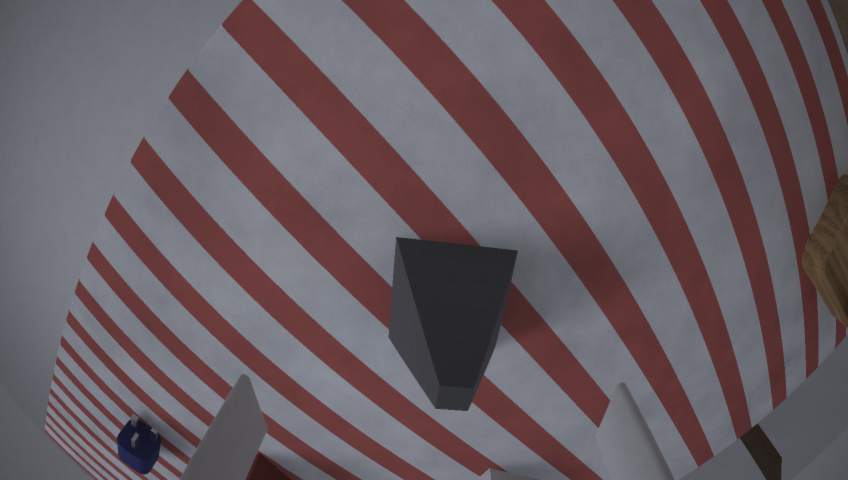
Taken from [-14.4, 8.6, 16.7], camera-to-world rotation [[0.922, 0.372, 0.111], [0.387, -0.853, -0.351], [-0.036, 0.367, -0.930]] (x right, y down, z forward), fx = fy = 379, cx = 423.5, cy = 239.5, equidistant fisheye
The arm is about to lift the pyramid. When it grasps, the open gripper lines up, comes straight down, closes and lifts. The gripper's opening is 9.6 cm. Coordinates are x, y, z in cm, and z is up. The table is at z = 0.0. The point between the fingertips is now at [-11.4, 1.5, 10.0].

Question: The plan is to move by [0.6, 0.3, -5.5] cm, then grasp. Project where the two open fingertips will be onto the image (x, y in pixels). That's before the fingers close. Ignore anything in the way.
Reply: [327, 305] and [572, 309]

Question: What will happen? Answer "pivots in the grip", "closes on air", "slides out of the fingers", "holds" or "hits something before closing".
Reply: holds

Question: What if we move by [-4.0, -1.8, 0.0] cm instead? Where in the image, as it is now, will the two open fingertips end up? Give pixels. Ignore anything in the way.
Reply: [148, 383] and [449, 424]

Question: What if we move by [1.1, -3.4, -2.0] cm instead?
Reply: [295, 432] and [553, 439]
